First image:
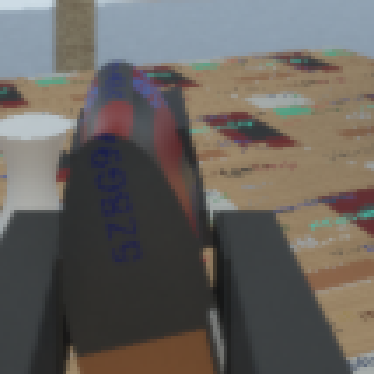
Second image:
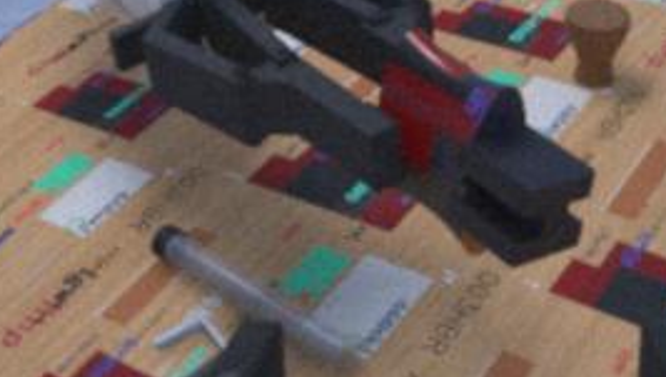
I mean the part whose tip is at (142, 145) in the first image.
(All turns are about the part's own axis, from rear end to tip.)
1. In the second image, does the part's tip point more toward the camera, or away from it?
toward
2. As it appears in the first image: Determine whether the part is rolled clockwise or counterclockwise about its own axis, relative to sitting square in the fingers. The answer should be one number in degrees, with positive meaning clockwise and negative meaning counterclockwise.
-13
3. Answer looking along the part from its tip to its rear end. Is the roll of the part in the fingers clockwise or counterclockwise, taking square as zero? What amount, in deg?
13° clockwise
